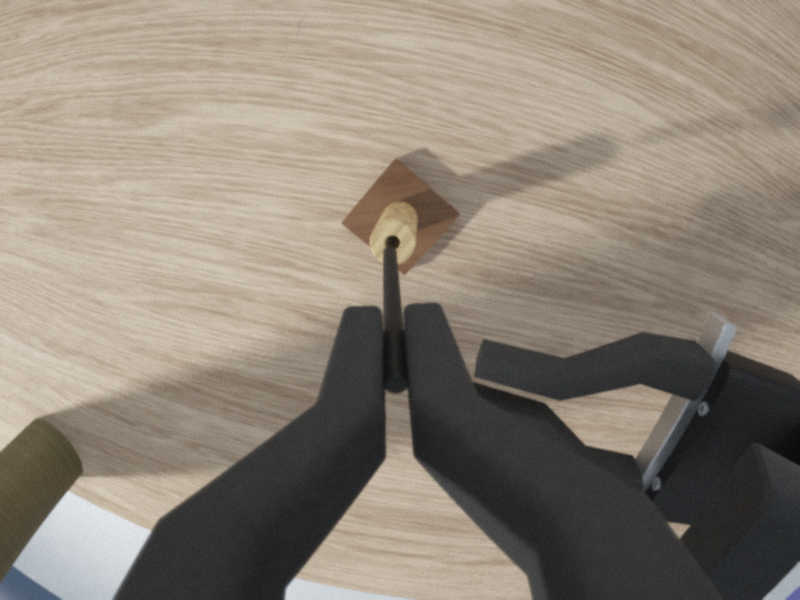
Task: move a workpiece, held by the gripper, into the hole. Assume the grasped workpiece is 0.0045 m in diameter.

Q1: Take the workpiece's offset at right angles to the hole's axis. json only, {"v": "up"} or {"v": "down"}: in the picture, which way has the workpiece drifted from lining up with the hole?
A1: {"v": "down"}
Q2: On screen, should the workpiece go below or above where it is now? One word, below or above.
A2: above
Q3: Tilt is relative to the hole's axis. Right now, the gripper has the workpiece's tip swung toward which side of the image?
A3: Left
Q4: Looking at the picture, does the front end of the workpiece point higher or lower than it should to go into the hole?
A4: higher
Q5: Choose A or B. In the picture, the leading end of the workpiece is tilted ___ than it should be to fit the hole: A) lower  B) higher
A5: B
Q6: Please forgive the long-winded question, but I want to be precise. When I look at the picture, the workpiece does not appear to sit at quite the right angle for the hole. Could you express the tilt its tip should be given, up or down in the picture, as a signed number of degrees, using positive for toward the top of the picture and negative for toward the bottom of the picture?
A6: -5.4°
